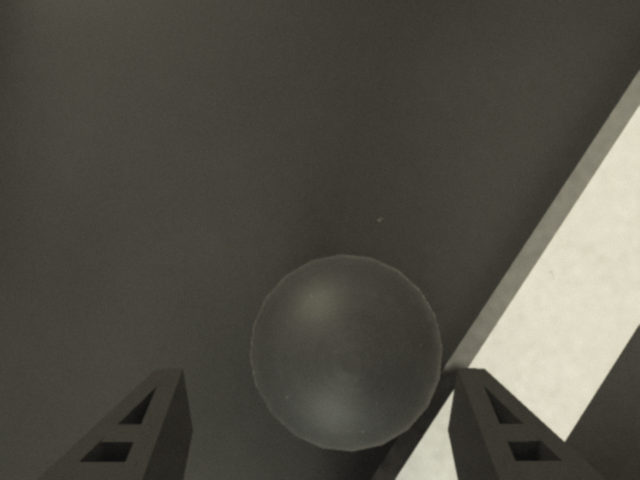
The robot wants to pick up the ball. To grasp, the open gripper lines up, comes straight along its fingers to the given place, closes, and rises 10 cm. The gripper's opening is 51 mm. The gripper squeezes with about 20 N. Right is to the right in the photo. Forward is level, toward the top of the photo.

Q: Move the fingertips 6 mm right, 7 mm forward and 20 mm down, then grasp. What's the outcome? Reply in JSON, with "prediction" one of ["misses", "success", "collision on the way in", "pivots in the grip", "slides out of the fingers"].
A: {"prediction": "success"}

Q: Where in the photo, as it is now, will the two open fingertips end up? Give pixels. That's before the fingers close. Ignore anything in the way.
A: [232, 354] and [456, 353]

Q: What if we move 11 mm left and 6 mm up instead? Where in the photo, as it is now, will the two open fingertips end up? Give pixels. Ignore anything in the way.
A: [120, 407] and [399, 406]

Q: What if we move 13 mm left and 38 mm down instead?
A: [169, 371] and [366, 370]

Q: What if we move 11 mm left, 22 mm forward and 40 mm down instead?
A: [184, 285] and [376, 285]

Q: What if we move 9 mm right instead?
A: [233, 401] and [498, 400]
